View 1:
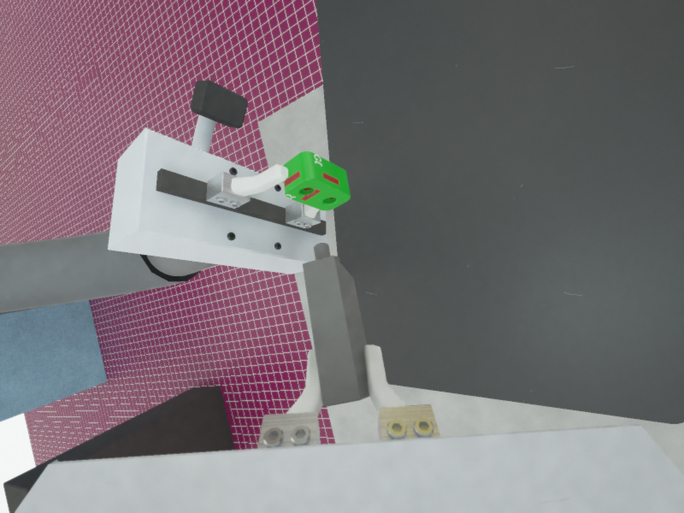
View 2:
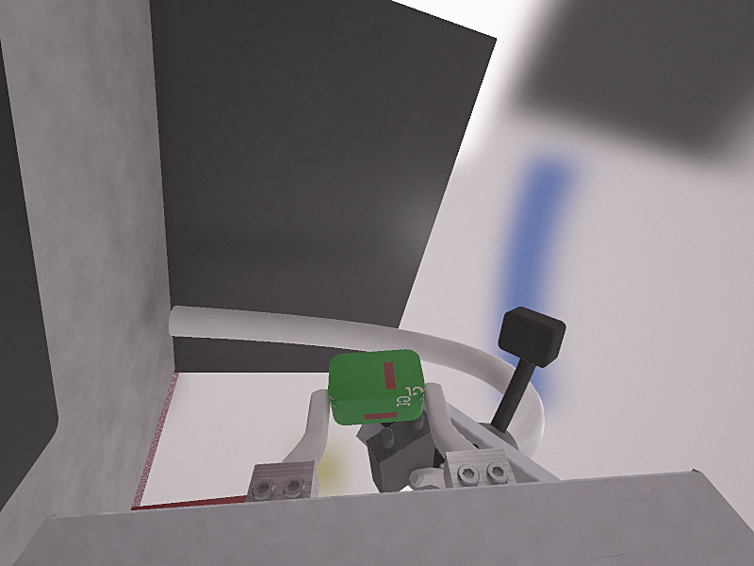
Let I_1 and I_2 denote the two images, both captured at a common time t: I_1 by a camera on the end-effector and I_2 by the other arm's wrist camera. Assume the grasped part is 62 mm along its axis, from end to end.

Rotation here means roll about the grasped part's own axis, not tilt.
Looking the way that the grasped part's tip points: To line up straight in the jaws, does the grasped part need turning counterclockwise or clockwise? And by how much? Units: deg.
clockwise, 14 degrees

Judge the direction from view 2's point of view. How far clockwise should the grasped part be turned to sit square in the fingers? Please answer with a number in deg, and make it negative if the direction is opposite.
-14

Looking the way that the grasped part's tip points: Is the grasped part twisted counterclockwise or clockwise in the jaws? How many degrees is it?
counterclockwise, 14 degrees

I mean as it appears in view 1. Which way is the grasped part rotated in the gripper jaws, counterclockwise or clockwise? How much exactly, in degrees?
counterclockwise, 14 degrees
